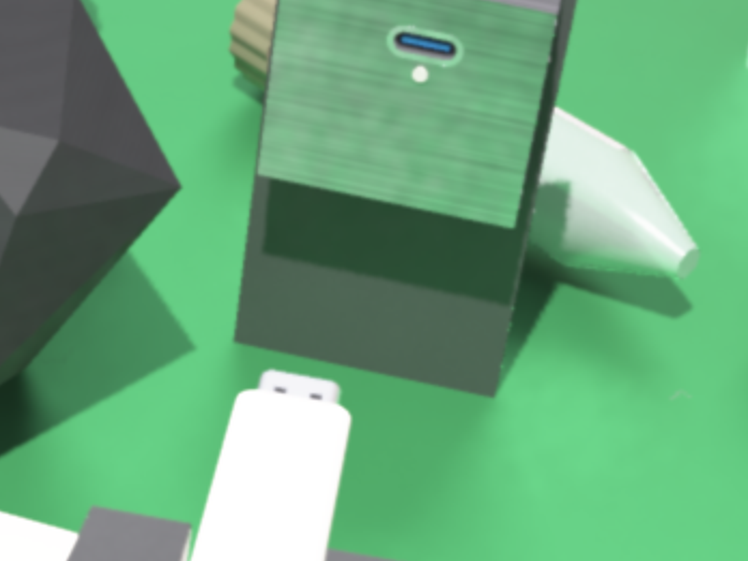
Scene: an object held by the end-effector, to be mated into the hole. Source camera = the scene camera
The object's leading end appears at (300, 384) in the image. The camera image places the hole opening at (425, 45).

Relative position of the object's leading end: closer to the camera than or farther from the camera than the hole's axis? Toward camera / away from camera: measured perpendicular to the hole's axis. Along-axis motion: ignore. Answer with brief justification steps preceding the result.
Leading end at (300, 384), hole at (425, 45)
Gap along the axis ≈ 79.6 mm
Pushed straight in, it lands at (421, 65)
Its miss has a component of 20.0 px farther from the camera
Scale that way ≈ 6.59 px/mm
Offset = 20.0 / 6.59 = 3.0 mm
Final answer: farther

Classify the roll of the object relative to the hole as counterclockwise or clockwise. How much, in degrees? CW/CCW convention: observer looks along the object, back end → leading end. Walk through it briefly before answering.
Across its leading end, its midline runs from (261, 377) to (340, 392)
Matched to the hole, that would run from (261, 378) to (340, 391)
So it's rolled about 1° clockwise
Final answer: clockwise, 1°

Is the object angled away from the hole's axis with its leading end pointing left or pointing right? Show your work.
Leading end at (300, 384)
20 mm back along its center line: (272, 506)
If it were straight, that would be at (256, 502)
The difference has a component of 16.3 px right
At about 10.67 px/mm, that's 16.3 / 10.67 = 1.5 mm
Its back end leans asin(1.5 / 20) = 4° that way, so its leading end points left
Final answer: left
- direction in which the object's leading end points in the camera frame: [0.06, -0.49, 0.87]
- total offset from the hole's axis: 3.1 mm
